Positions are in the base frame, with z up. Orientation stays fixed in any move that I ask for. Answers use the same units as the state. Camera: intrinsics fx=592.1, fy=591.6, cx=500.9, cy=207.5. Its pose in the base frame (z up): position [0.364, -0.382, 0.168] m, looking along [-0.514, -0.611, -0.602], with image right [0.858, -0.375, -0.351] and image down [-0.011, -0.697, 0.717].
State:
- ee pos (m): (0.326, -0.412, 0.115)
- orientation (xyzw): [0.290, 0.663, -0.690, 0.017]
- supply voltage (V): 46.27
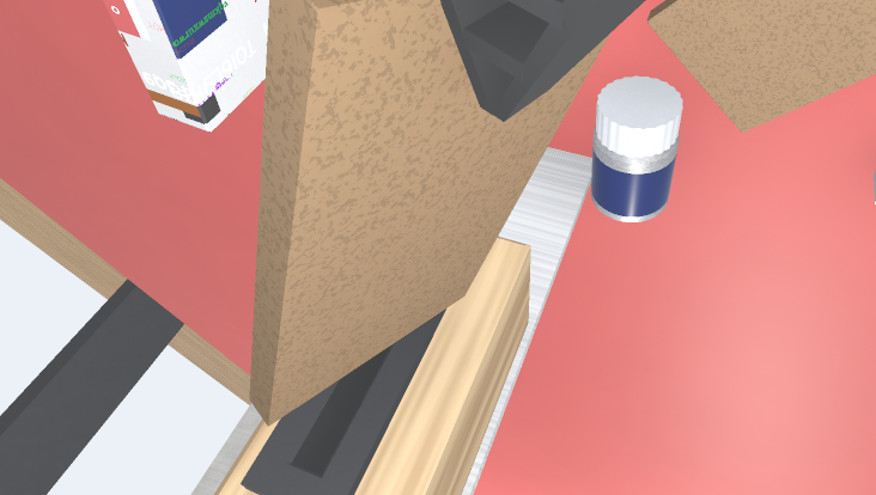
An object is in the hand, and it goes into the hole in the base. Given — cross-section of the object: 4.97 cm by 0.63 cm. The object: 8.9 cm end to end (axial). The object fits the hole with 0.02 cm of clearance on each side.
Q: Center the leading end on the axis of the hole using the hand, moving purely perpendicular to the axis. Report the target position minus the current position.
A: (-0.002, 0.001, 0.000)

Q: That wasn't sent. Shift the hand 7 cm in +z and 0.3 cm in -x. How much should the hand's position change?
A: (-0.003, 0.000, 0.070)
